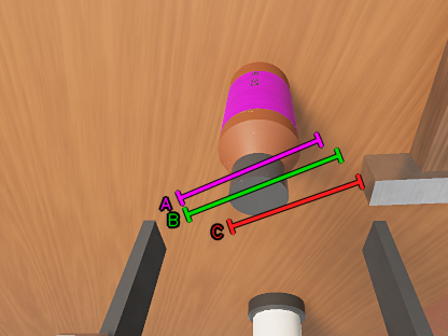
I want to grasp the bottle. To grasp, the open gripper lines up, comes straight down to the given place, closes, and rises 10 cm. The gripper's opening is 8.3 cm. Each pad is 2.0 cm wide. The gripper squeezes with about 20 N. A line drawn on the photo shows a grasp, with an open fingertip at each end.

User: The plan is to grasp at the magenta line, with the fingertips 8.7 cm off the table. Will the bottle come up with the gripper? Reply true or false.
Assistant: true
